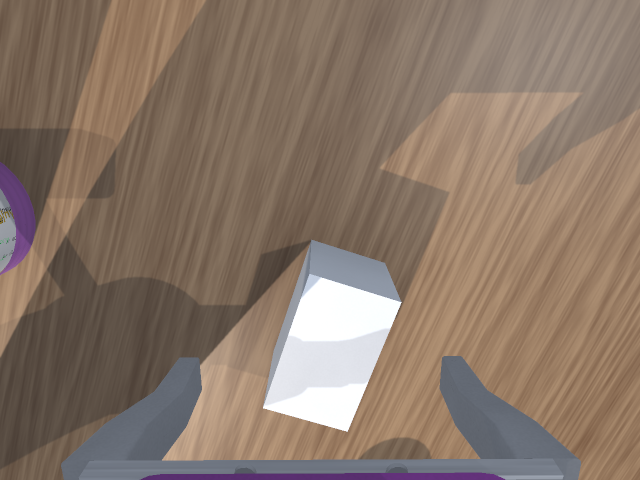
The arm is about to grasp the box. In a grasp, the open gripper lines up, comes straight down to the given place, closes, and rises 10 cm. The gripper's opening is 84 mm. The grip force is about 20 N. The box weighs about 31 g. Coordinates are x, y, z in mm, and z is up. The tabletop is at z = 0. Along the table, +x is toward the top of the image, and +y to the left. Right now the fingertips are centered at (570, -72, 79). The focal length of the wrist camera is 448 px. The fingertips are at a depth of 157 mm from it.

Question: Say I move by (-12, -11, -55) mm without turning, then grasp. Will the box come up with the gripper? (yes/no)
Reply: yes
